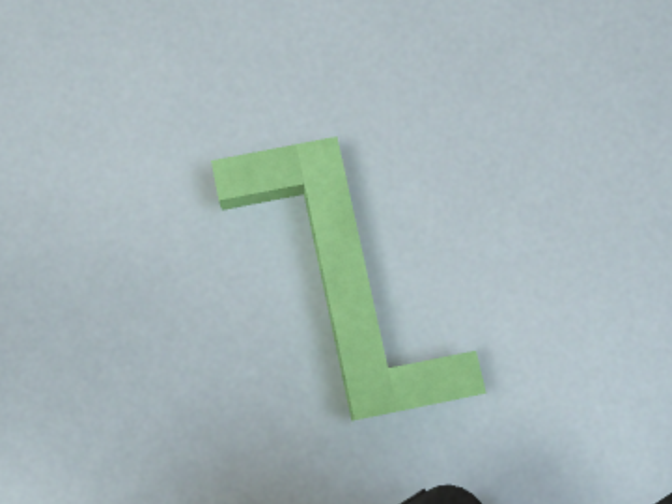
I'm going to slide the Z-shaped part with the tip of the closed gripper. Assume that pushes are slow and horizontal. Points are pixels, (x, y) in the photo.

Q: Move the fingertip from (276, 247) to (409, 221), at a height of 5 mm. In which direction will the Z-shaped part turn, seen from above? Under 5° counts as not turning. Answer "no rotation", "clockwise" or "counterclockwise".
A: clockwise

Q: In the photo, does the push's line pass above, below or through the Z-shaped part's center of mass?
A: Above it

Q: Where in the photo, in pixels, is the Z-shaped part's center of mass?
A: (344, 277)
